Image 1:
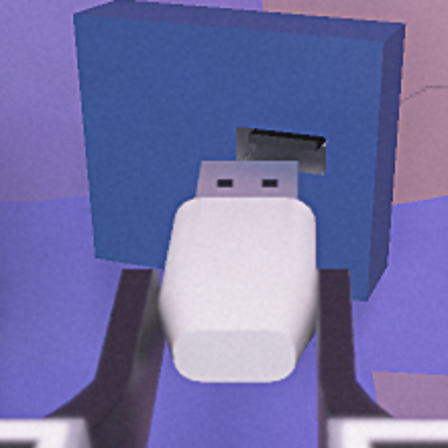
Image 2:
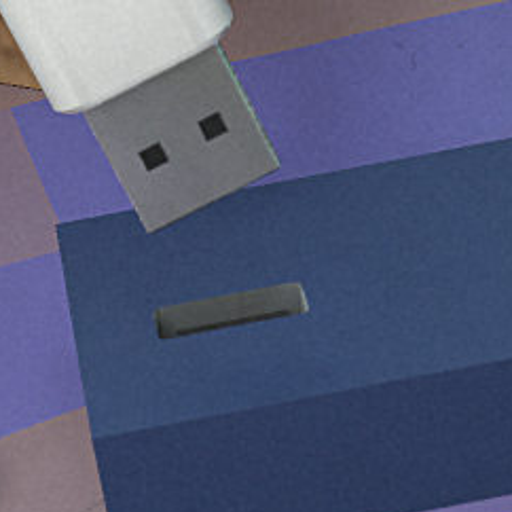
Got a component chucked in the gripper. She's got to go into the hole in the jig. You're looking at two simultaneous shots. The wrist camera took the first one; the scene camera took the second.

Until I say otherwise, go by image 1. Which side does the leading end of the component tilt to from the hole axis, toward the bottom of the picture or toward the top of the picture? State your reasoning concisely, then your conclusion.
Leading end at [250, 175]
30 mm back along its center line: [236, 328]
If it were straight, that would be at [143, 270]
The difference has a component of 54.3 px toward the bottom of the picture
At about 9.13 px/mm, that's 54.3 / 9.13 = 5.9 mm
Its rear end leans asin(5.9 / 30) = 11° that way, so its leading end points toward the top of the picture
=> up
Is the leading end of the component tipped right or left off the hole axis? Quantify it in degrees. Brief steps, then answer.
Leading end at [250, 175]
30 mm back along its center line: [236, 328]
If it were straight, that would be at [143, 270]
The difference has a component of 82.8 px right
At about 9.43 px/mm, that's 82.8 / 9.43 = 8.8 mm
Its rear end leans asin(8.8 / 30) = 17° that way, so its leading end points left
=> left, 17°
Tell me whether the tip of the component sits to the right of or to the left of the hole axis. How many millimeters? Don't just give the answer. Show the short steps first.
Leading end at [250, 175], hole at [280, 150]
Gap along the axis ≈ 11.0 mm
Pushed straight in, it lands at [278, 150]
Its miss has a component of 1.3 px left
Scale that way ≈ 7.09 px/mm
Offset = 1.3 / 7.09 = 0.2 mm
=> left, 0.2 mm
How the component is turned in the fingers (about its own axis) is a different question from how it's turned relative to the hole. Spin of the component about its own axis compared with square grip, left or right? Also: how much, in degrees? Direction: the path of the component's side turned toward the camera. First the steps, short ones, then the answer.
Across its leading end, its midline runs from [202, 175] to [298, 175]
Square in the fingers, that would run from [202, 175] to [298, 175]
So it's rolled about 0°
=> 0°
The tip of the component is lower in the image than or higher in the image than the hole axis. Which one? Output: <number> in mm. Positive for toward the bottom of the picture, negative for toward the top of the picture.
-0.1
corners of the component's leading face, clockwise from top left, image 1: [200, 159], [298, 159], [298, 191], [203, 191]
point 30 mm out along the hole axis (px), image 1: [190, 230]
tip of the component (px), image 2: [213, 194]
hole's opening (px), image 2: [230, 310]
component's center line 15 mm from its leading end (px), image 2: [127, 32]
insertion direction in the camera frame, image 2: [0.14, 0.80, 0.58]
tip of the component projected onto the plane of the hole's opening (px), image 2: [232, 310]
